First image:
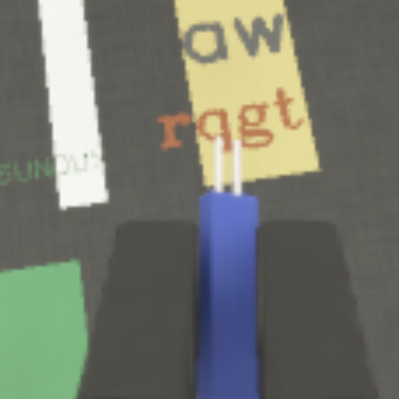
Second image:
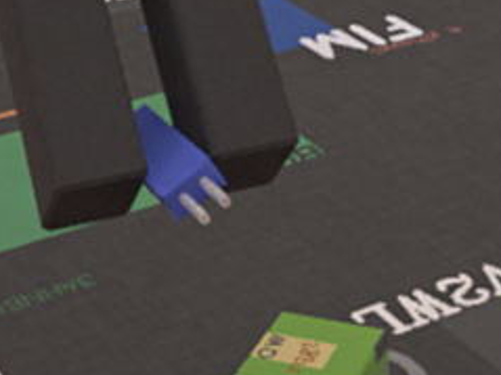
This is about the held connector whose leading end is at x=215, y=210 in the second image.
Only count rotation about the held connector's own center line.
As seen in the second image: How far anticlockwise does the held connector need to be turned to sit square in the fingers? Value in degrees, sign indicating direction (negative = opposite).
-28
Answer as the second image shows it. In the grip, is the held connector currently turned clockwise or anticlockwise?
anticlockwise
